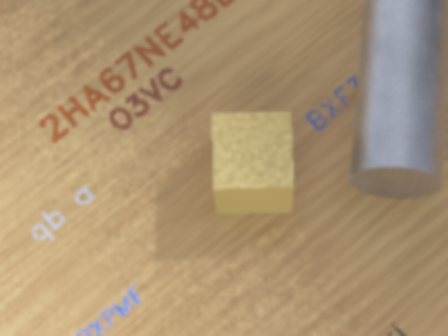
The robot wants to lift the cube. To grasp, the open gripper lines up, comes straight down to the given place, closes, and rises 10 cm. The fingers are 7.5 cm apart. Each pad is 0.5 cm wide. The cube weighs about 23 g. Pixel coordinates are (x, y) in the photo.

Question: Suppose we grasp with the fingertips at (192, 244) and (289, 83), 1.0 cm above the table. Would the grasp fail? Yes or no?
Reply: No
